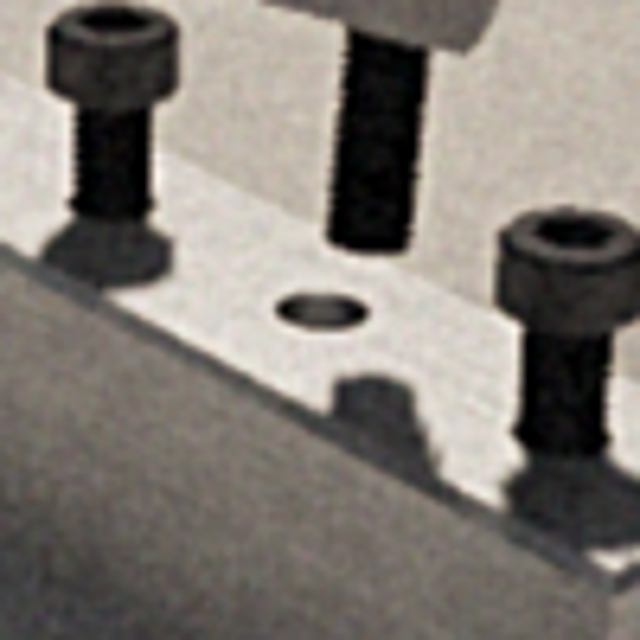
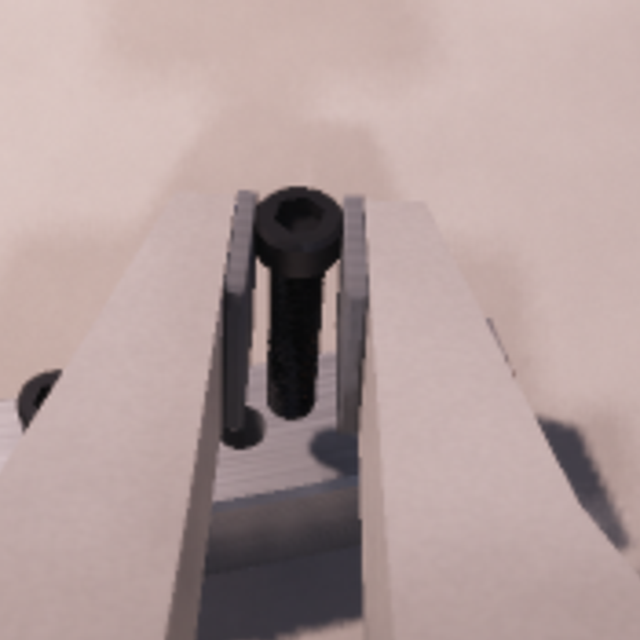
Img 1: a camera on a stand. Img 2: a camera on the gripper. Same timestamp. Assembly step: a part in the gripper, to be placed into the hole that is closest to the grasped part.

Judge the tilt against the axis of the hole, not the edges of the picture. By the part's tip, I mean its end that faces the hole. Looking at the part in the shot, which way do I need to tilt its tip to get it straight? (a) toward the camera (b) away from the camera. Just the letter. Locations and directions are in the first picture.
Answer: b
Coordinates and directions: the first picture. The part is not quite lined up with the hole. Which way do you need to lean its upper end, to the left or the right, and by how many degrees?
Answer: To the left, 3°
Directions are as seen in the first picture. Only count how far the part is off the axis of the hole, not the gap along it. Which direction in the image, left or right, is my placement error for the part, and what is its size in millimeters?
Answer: Right, 2.7 mm
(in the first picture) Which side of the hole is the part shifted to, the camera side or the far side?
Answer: The camera side, 5.2 mm.
